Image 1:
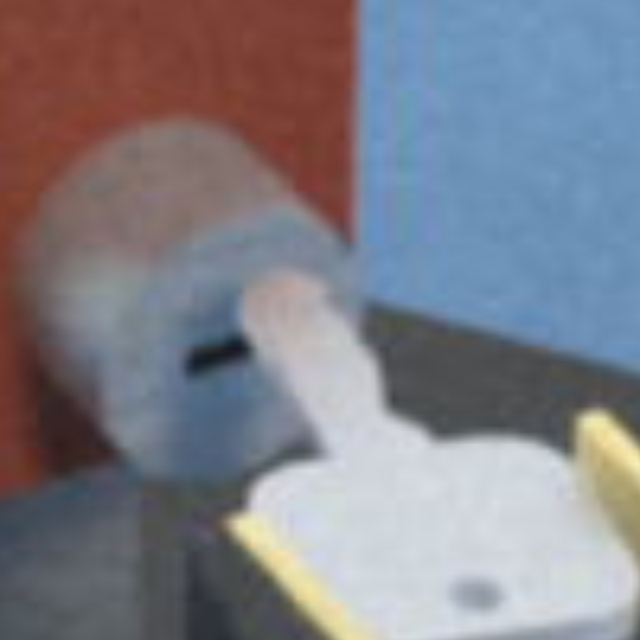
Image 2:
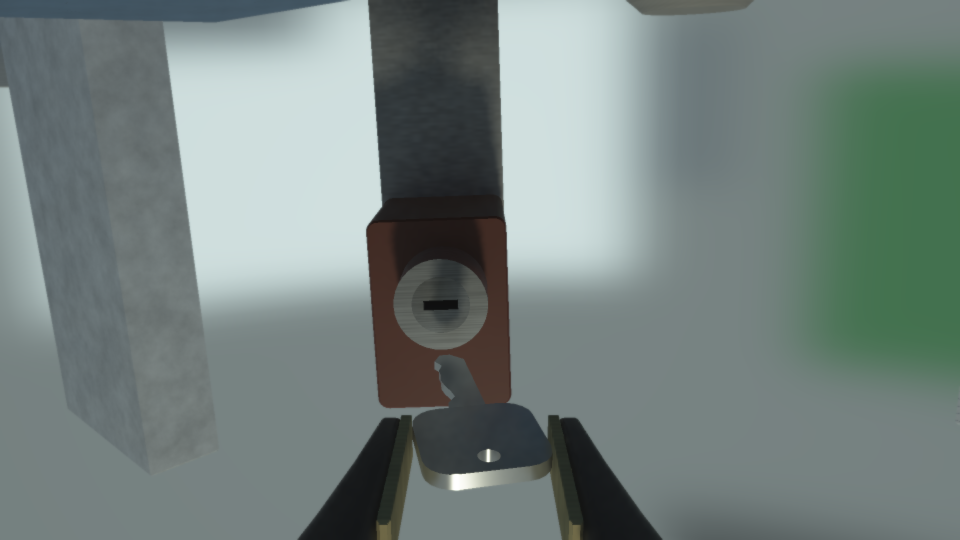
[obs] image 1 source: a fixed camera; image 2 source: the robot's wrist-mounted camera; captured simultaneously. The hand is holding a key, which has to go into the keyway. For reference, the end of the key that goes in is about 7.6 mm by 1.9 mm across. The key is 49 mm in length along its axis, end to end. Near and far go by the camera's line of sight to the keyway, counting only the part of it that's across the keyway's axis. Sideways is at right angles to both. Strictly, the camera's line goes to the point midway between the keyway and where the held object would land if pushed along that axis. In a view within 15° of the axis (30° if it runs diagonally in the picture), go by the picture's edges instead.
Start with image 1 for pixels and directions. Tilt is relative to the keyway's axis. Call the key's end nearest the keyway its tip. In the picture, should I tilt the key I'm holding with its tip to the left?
Yes
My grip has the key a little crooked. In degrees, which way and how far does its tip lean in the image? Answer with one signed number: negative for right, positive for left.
-7.6°
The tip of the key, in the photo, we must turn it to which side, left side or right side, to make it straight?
left
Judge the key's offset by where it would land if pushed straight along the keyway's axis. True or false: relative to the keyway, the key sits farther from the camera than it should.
False
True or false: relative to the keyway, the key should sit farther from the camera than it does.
True
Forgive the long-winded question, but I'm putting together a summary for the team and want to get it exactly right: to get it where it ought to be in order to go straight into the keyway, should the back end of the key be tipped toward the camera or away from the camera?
Away
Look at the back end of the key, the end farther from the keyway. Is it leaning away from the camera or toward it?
Toward it
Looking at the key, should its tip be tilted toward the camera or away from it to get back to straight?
toward
